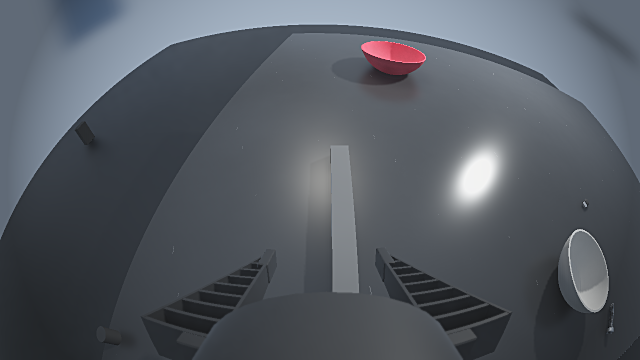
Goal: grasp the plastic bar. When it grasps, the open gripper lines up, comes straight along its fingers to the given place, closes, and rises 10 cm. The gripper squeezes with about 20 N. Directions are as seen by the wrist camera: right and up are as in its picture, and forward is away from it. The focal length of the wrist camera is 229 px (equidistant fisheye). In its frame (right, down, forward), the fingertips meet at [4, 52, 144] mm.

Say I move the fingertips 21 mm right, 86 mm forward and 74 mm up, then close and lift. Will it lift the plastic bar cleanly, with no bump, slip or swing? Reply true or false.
false

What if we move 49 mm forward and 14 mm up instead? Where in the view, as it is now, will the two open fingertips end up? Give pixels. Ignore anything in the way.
[286, 224] and [362, 223]

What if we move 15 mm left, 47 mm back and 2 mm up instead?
[230, 282] and [367, 285]
